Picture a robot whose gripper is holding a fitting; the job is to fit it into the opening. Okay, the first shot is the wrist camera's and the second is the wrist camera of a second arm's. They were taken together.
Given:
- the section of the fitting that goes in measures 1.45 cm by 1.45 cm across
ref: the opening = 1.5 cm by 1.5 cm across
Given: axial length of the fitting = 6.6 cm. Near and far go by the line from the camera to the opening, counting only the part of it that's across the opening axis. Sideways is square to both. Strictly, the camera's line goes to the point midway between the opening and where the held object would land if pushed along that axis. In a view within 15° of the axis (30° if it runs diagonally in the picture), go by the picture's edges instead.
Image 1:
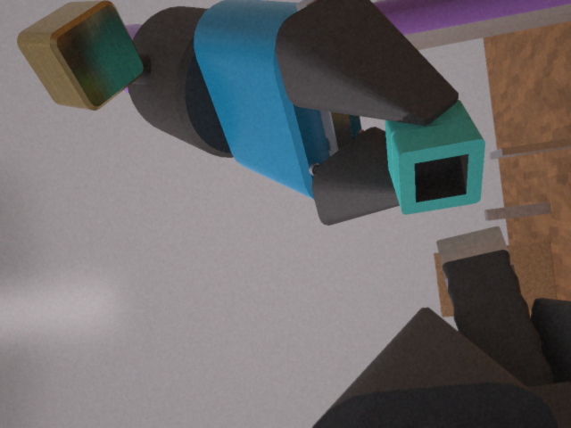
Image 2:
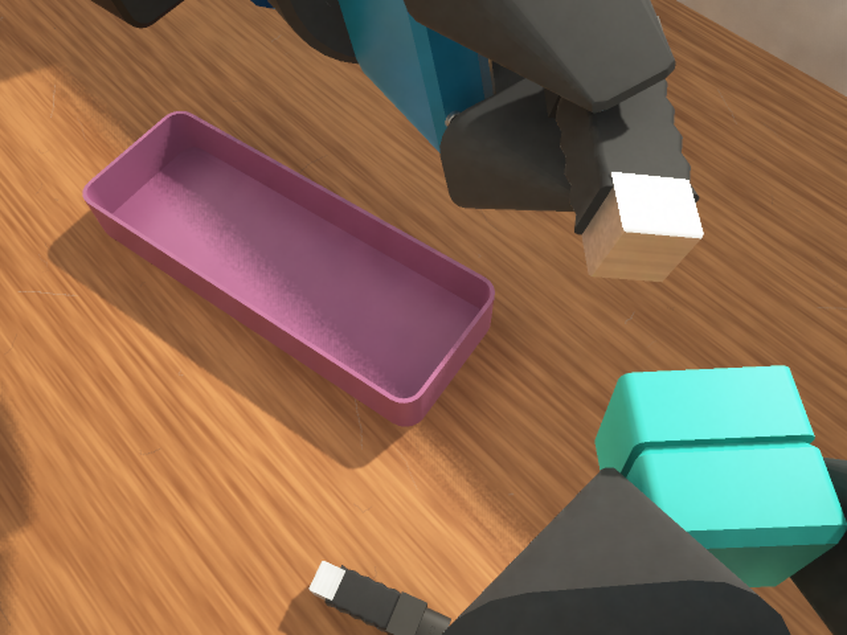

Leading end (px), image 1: (472, 251)
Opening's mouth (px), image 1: (441, 179)
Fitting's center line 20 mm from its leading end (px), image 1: (491, 319)
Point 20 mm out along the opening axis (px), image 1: (461, 225)
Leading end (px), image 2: (644, 258)
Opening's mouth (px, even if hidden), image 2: (684, 408)
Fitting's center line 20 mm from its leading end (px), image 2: (624, 169)
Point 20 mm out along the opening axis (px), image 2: (655, 301)
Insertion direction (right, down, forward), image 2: [0.02, 0.83, -0.56]
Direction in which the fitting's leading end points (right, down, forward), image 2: [0.03, 0.88, -0.48]
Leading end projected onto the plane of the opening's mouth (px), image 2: (684, 408)
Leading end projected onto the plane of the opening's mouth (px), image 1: (441, 179)
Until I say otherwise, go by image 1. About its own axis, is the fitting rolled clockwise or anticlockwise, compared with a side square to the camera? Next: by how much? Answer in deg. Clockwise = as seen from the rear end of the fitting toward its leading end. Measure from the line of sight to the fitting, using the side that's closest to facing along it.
0°
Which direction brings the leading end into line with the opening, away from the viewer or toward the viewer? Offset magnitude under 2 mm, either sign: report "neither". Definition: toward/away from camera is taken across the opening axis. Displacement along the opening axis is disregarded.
neither
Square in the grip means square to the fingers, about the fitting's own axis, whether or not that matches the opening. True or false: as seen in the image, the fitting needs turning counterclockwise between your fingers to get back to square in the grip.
False
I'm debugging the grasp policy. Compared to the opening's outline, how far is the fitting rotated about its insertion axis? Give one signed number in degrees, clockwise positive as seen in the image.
-13°
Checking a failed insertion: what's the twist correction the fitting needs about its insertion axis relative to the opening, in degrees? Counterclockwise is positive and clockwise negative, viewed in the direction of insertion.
-13°
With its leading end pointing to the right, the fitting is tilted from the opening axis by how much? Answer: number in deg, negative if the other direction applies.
5
